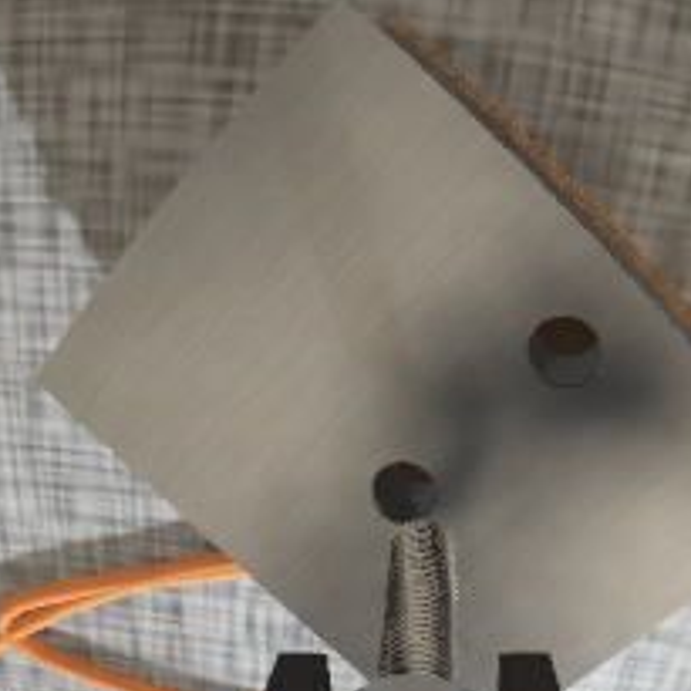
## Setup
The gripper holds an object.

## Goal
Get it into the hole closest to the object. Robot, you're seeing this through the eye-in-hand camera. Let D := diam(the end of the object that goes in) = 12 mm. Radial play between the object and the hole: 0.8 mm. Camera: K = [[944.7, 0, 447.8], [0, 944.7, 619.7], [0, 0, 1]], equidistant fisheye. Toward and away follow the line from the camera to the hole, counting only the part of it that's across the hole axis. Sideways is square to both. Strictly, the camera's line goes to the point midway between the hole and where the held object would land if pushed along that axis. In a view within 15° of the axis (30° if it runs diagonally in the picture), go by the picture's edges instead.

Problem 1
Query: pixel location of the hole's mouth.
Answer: (404, 494)

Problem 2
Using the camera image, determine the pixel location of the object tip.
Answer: (423, 546)

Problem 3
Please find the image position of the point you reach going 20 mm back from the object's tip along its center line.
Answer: (420, 602)

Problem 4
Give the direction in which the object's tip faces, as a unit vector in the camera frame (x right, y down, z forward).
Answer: [0.00, -0.54, 0.84]

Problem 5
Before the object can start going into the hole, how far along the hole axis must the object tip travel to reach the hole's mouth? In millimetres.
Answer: 11.3 mm

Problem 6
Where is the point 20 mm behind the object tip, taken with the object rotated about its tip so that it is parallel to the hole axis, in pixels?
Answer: (402, 601)

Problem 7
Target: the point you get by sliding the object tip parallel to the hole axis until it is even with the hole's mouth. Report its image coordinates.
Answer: (433, 519)

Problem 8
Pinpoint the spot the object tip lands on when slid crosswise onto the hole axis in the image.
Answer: (392, 519)

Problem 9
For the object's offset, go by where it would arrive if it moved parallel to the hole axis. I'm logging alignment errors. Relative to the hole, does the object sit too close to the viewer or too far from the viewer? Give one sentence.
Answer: It sits too far from the viewer.

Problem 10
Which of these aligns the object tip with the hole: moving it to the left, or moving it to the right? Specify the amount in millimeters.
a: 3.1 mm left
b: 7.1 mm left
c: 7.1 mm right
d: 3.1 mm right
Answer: b

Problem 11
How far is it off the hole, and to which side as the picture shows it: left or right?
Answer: 7.1 mm to the right

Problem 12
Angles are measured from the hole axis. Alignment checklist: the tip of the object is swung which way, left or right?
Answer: left

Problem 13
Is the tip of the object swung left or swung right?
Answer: It's swung left.

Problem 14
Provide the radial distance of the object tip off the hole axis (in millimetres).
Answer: 7.6
